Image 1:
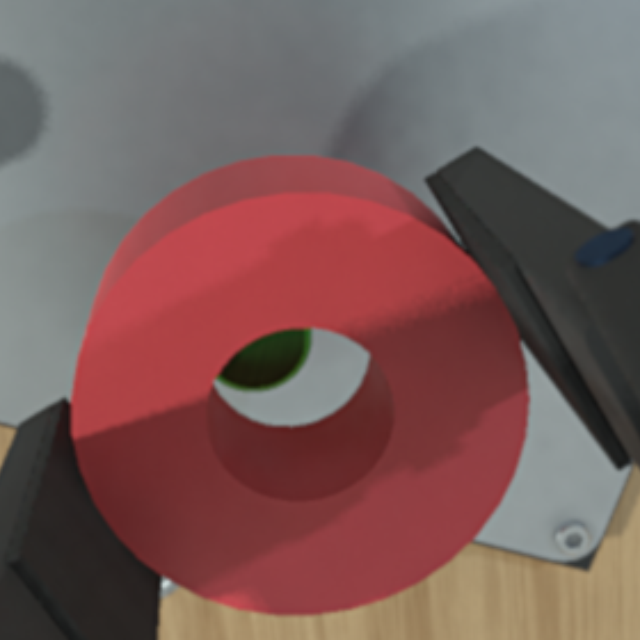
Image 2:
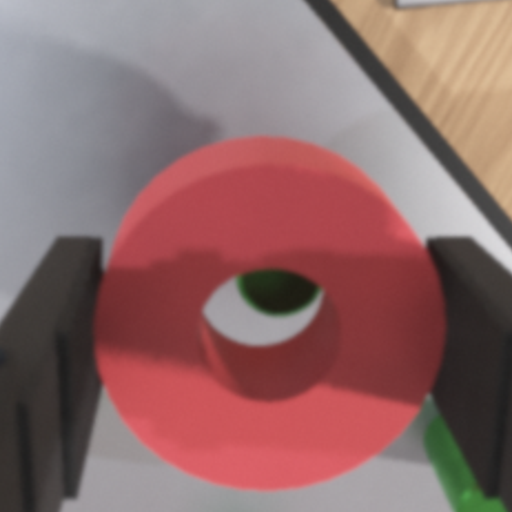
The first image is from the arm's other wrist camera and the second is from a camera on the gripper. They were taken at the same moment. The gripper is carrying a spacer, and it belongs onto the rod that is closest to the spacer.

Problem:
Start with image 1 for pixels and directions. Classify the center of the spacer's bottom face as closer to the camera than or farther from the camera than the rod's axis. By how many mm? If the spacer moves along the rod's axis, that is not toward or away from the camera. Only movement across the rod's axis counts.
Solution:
1 mm closer
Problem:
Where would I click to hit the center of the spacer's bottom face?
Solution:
(287, 350)
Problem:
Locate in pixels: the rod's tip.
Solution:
(254, 340)
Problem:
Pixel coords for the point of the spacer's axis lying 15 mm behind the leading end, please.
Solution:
(295, 394)
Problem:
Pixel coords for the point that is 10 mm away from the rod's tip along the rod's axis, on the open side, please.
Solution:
(257, 367)
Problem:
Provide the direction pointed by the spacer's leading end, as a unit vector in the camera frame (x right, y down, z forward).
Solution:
[0.00, -0.30, 0.95]
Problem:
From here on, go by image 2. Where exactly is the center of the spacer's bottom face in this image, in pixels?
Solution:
(260, 287)
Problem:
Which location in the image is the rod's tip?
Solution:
(280, 277)
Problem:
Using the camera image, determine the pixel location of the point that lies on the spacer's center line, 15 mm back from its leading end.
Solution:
(266, 319)
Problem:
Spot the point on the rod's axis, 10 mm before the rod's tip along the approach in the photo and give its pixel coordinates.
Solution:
(285, 296)
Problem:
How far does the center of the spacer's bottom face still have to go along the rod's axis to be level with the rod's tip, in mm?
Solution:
8 mm
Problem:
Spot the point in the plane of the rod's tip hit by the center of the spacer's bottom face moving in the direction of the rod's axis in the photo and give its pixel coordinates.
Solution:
(257, 272)
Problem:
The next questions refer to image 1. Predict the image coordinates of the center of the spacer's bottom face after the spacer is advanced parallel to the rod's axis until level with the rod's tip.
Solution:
(283, 330)
